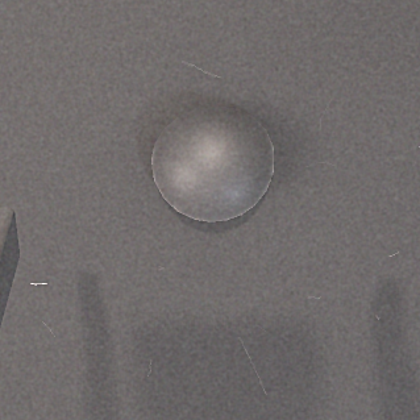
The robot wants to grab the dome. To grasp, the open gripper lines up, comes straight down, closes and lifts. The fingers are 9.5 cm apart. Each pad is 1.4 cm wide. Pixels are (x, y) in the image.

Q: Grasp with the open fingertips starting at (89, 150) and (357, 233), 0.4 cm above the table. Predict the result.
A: It's held firmly, and lifts cleanly.
